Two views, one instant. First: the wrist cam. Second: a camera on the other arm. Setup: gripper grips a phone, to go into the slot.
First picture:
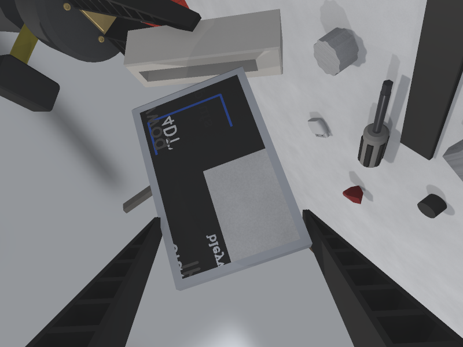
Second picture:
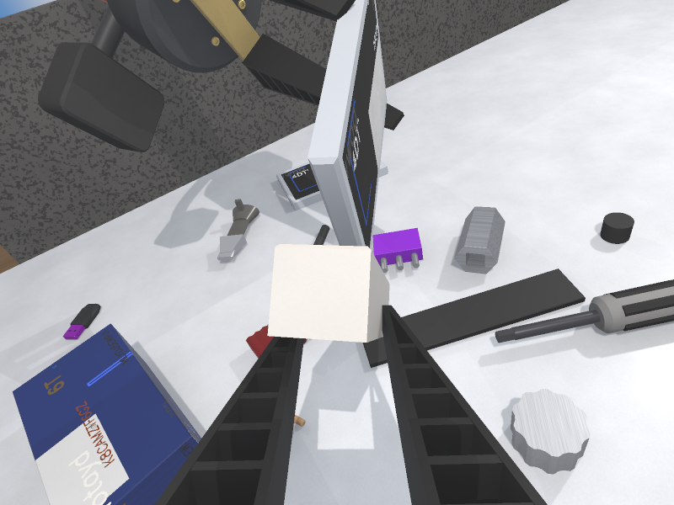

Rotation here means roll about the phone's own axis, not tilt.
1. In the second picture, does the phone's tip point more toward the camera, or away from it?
Toward
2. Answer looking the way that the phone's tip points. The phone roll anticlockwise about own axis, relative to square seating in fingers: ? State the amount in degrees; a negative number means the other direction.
9
